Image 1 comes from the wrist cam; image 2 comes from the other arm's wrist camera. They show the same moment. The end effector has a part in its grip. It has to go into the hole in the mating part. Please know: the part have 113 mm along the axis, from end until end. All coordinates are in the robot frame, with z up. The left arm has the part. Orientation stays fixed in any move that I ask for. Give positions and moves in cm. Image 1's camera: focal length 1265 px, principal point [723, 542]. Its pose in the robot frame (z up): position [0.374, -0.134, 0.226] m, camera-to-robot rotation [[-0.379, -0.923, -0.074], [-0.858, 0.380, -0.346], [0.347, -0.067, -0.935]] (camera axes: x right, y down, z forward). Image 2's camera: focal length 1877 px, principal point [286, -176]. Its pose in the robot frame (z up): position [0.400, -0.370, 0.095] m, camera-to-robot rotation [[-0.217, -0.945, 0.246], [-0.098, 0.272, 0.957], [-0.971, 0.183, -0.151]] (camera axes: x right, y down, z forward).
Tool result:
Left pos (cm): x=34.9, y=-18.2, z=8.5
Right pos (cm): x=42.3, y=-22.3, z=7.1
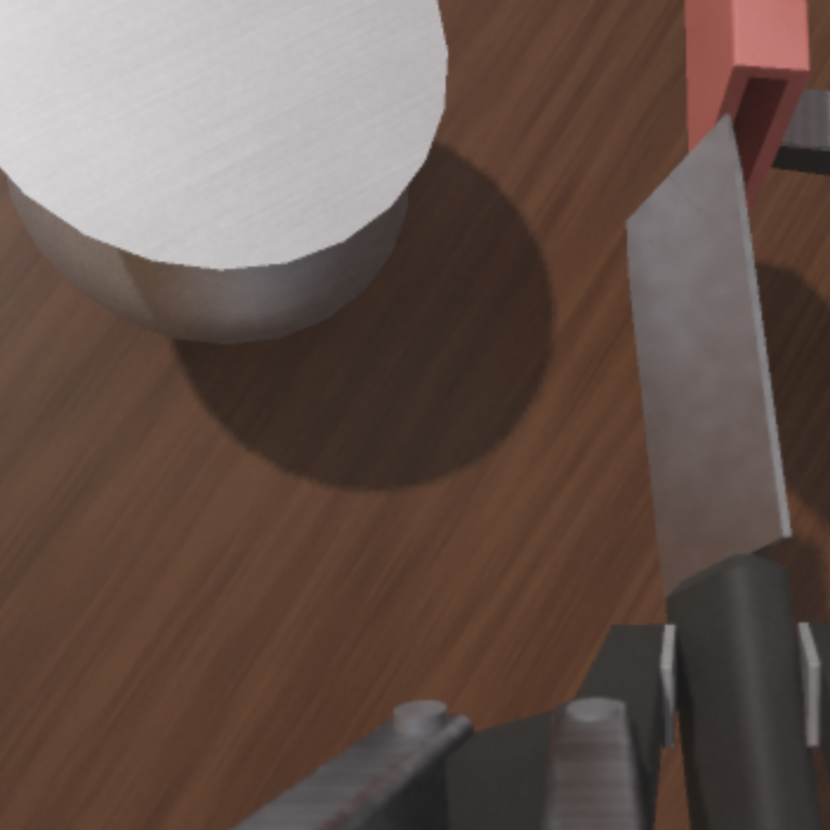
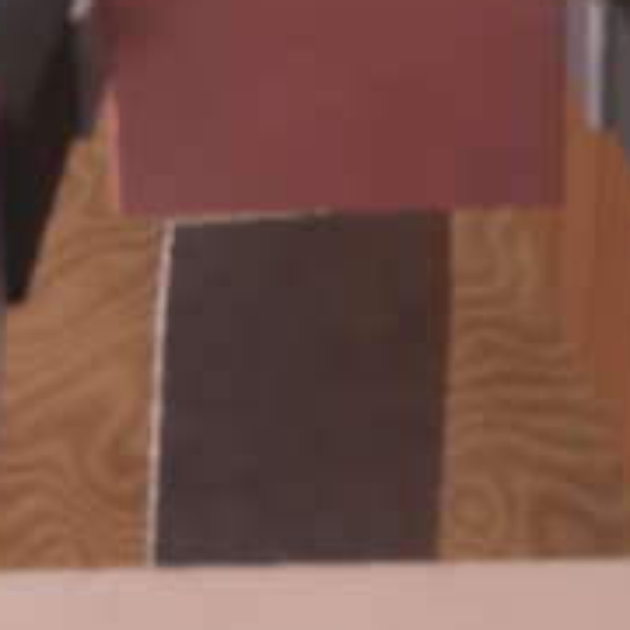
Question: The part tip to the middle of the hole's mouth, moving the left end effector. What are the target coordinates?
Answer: x=35.0, y=-19.3, z=8.4
